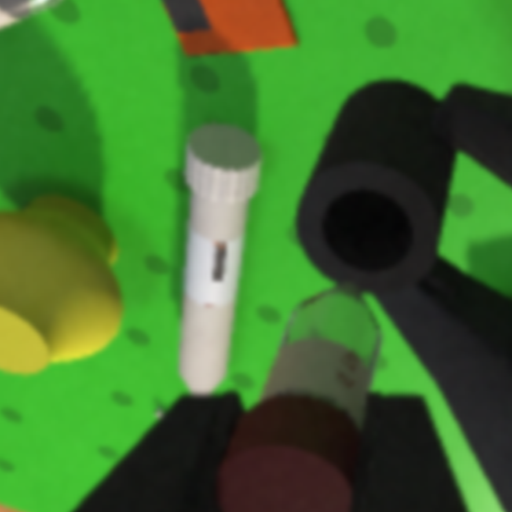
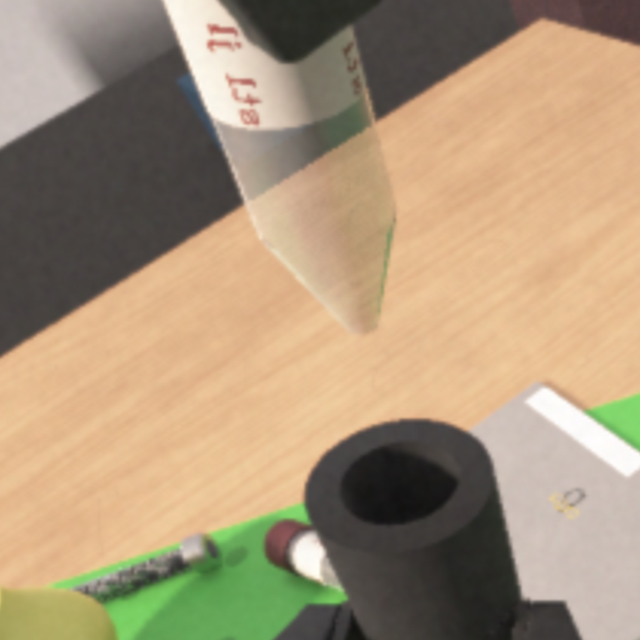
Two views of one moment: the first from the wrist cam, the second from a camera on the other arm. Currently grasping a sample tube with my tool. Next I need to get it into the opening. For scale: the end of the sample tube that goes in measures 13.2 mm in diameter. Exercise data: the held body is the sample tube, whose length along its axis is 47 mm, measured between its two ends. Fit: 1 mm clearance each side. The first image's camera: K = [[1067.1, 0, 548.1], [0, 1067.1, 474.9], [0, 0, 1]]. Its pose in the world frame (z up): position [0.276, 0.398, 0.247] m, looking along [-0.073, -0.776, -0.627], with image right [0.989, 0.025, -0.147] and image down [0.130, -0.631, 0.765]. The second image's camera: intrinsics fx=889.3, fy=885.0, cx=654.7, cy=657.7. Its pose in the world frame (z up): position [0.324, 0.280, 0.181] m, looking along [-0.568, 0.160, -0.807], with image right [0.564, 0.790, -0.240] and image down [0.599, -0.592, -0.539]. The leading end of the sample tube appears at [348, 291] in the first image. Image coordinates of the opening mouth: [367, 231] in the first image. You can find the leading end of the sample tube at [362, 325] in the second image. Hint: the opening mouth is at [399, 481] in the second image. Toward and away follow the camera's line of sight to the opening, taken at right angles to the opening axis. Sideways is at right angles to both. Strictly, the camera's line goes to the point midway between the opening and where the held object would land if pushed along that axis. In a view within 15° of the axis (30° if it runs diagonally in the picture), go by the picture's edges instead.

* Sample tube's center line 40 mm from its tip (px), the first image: [297, 461]

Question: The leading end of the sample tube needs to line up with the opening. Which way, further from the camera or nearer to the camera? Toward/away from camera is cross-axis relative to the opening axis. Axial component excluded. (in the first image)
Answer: Further

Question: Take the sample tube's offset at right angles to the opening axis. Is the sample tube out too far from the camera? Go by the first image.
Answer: No
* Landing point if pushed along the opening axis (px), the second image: [413, 478]
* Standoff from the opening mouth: 22 mm
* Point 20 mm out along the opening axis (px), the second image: [353, 347]
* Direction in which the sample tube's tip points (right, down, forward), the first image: [0.01, -0.64, 0.77]
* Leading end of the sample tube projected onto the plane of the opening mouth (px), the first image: [370, 222]
